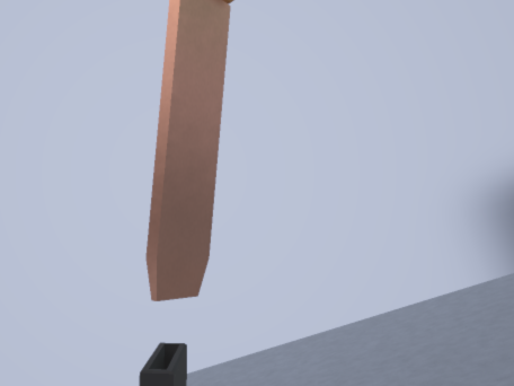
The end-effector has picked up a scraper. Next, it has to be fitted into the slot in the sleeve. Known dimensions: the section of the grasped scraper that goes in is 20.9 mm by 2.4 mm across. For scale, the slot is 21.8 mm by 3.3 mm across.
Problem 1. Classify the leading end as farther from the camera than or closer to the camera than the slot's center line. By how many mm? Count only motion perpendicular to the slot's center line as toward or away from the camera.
Farther, 1.3 mm

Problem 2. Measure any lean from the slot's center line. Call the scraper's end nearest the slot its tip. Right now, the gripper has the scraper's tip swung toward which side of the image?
Left

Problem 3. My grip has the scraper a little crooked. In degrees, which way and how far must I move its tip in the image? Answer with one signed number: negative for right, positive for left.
-5°

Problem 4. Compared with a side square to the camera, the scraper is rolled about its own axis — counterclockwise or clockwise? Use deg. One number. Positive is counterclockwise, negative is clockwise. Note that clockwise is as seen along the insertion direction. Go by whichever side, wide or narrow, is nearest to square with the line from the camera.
-30

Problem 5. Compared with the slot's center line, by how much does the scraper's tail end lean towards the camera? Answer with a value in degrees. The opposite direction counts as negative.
-1

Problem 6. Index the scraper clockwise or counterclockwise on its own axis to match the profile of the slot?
Counterclockwise

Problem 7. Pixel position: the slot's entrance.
(165, 355)

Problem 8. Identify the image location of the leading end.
(175, 298)

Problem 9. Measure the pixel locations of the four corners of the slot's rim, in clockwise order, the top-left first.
(164, 343), (179, 344), (166, 369), (148, 368)

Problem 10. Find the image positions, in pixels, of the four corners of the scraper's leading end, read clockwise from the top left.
(151, 300), (193, 295), (198, 296), (156, 301)

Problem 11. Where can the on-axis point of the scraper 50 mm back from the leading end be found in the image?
(197, 50)

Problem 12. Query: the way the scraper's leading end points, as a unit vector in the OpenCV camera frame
[-0.09, 0.99, -0.06]

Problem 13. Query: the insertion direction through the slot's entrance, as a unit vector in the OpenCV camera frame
[-0.01, 1.00, -0.05]

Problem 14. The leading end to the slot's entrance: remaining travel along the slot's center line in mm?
10.9 mm

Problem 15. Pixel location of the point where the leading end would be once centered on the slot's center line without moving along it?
(165, 299)

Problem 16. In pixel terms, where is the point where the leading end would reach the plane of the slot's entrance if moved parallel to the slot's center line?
(175, 354)
